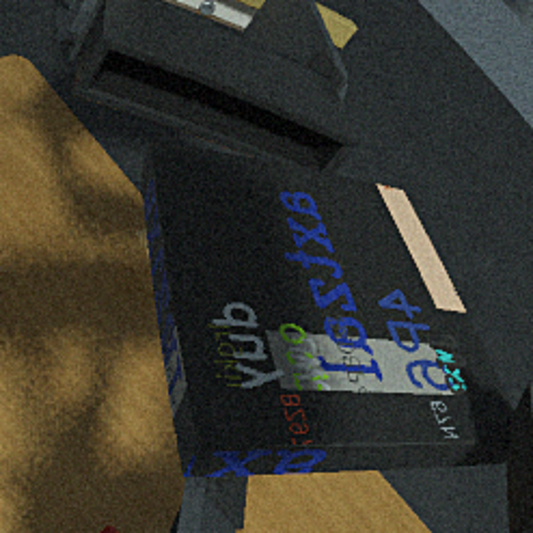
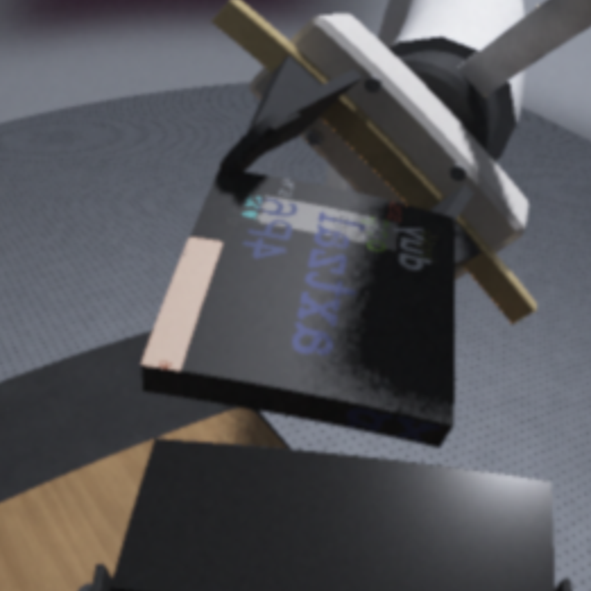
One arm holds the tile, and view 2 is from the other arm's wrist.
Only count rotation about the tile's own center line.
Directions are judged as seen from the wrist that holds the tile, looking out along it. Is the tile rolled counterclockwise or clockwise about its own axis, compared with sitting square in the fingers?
clockwise

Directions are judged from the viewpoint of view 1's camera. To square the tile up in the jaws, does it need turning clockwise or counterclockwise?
counterclockwise
